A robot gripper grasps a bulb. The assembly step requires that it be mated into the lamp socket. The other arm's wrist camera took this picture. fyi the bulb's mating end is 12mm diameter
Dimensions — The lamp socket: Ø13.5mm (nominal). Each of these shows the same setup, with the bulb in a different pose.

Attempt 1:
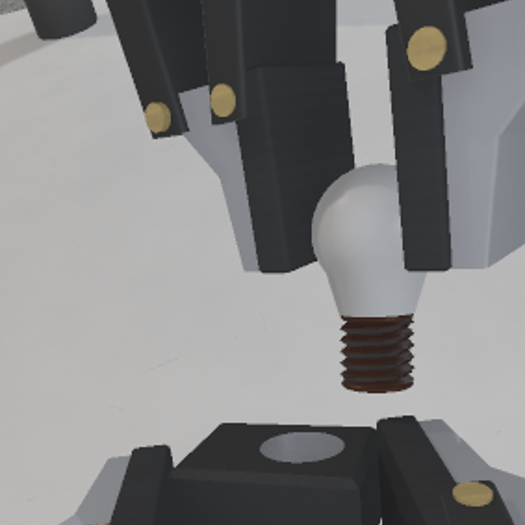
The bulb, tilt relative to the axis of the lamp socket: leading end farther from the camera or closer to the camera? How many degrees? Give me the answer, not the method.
3° closer
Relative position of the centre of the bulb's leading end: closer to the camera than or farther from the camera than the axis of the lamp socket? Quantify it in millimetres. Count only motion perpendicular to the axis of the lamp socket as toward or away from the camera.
6.5 mm farther
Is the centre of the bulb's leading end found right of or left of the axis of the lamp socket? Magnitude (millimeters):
12.6 mm right
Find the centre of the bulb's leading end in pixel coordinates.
(377, 385)

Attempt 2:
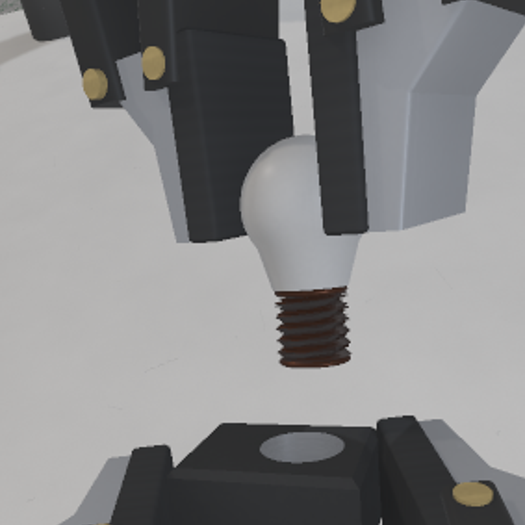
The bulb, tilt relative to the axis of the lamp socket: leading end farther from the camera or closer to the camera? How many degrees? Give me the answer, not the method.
3° closer
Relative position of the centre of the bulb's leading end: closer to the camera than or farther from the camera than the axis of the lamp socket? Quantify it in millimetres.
4.1 mm farther
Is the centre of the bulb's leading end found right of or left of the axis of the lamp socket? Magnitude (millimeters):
2.9 mm right
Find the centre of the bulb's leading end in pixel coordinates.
(314, 361)

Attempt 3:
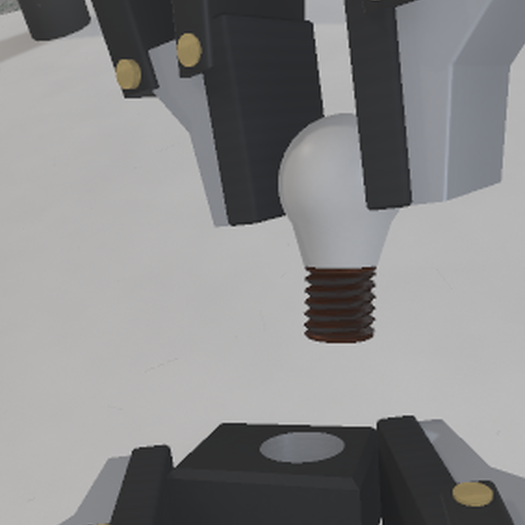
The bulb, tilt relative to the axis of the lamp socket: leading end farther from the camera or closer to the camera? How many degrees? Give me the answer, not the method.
1° farther
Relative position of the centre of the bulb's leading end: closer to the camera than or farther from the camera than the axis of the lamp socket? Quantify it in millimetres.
9.6 mm farther
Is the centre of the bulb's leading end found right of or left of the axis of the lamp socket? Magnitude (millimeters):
7.1 mm right
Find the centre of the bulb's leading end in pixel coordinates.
(338, 336)

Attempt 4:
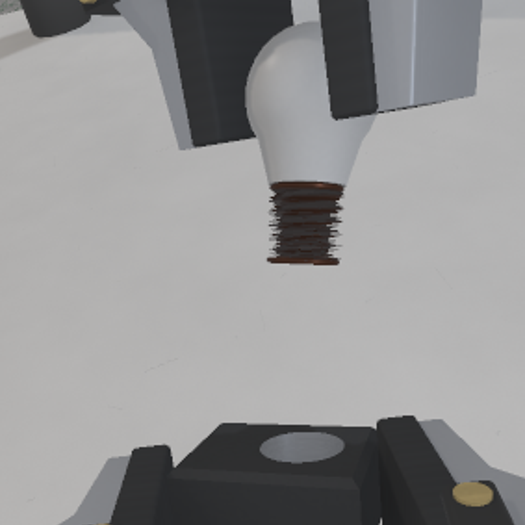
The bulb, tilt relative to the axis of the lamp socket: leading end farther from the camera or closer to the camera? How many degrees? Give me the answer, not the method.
4° closer
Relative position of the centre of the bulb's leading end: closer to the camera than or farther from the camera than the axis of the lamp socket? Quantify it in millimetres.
5.5 mm farther
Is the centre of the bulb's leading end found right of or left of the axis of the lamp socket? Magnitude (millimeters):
2.0 mm right
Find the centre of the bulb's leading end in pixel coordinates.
(302, 263)

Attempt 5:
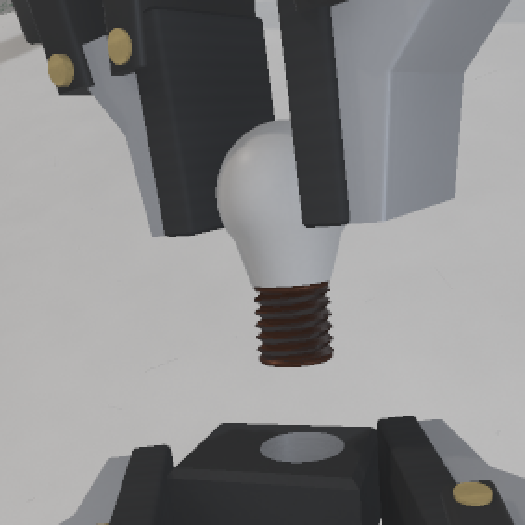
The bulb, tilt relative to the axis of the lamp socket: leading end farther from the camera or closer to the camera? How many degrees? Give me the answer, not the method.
0°
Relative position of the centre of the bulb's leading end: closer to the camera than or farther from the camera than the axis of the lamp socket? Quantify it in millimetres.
0.0 mm
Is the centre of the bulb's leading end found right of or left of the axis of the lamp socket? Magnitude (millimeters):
0.0 mm
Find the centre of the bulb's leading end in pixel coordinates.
(296, 358)

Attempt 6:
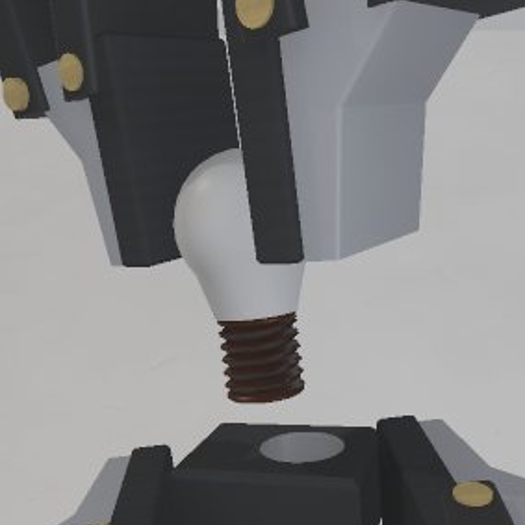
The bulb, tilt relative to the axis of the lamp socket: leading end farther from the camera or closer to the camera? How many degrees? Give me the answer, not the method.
2° closer
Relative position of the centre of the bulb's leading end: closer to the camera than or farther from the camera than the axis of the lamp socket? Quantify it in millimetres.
5.5 mm closer
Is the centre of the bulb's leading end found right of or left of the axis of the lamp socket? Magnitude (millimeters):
4.9 mm left
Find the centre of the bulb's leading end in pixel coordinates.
(265, 393)

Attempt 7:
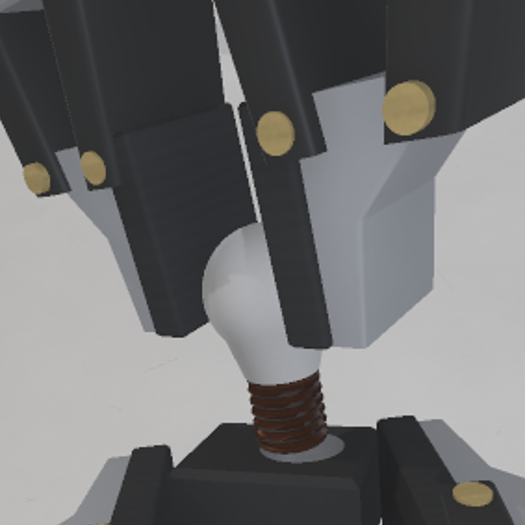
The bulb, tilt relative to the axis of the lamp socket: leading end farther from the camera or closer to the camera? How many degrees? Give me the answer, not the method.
6° farther
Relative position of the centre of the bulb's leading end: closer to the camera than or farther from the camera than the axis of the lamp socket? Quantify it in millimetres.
1.7 mm farther
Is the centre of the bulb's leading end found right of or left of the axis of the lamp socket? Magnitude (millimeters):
1.4 mm left
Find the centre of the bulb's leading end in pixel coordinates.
(292, 437)

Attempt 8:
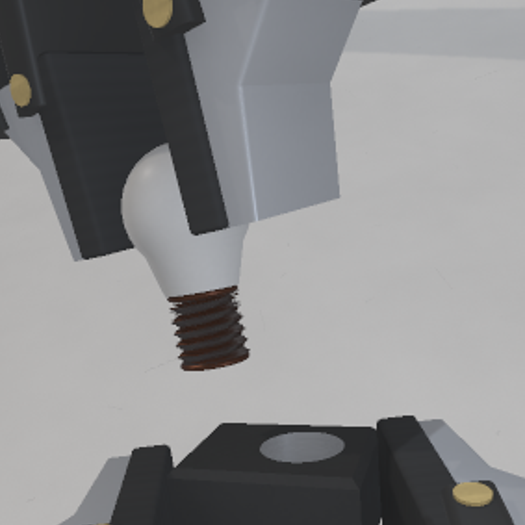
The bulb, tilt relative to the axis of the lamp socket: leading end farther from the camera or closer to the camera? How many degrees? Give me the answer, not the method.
3° closer
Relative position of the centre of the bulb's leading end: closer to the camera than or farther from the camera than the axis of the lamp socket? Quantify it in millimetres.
4.7 mm farther
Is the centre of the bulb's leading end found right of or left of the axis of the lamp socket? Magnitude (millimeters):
12.8 mm left
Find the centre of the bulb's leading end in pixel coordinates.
(215, 363)
